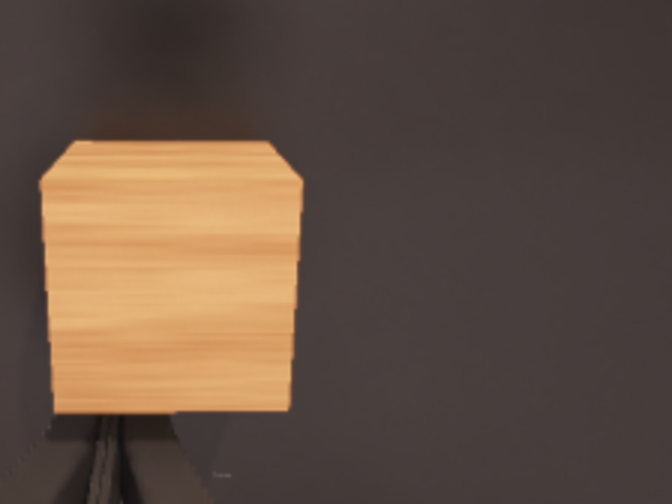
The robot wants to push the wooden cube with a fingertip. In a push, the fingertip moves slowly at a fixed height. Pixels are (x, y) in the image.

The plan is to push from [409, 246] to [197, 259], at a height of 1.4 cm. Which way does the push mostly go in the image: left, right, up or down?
left

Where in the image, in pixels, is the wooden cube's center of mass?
[171, 264]

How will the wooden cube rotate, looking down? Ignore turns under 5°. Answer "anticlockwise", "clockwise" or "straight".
straight
